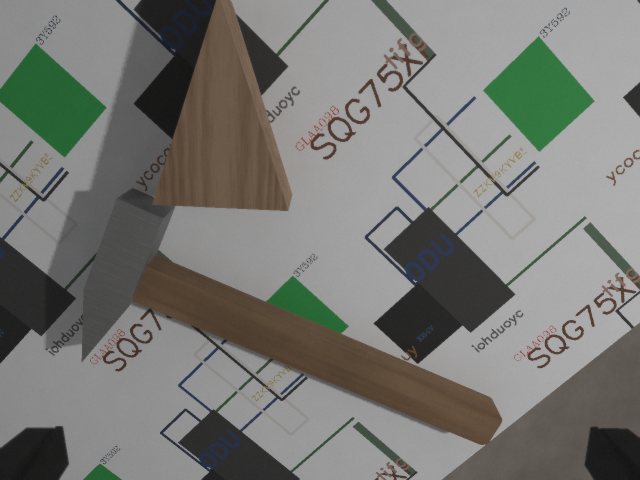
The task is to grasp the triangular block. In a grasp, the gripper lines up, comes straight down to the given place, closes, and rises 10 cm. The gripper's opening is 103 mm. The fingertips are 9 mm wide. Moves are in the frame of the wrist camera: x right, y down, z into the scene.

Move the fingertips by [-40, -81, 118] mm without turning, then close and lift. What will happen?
The fingers miss it, and close on air.

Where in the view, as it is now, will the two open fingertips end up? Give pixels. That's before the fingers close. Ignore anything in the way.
[99, 142] and [351, 141]

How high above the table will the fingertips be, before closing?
34 mm

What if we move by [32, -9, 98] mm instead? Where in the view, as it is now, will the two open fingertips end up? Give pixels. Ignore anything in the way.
[270, 324] and [548, 324]

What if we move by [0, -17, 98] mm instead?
[184, 302] and [461, 302]

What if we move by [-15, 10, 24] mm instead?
[47, 449] and [474, 449]

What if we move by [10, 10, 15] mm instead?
[140, 464] and [598, 465]
